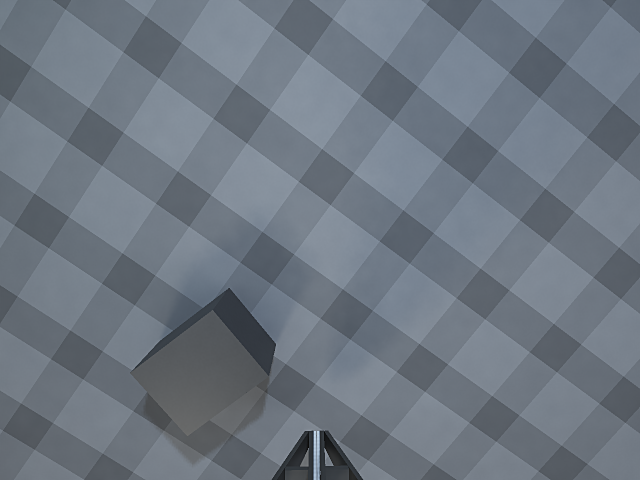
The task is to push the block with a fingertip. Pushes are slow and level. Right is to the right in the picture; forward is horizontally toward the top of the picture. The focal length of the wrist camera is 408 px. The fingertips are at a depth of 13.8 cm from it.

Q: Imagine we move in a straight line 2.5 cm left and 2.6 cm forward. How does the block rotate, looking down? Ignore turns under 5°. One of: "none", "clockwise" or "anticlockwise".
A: anticlockwise
